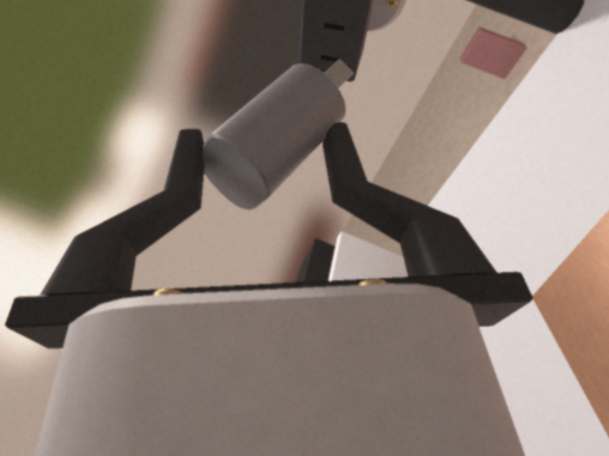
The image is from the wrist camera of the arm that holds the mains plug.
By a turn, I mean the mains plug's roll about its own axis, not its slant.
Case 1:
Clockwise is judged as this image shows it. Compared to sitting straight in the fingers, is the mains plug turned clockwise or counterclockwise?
clockwise
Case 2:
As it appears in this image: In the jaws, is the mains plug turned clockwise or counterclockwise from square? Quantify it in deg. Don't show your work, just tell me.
clockwise, 26°
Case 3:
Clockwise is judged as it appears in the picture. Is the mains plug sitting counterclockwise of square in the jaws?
no
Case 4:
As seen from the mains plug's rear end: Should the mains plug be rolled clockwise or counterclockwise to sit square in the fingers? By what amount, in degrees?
counterclockwise, 26°
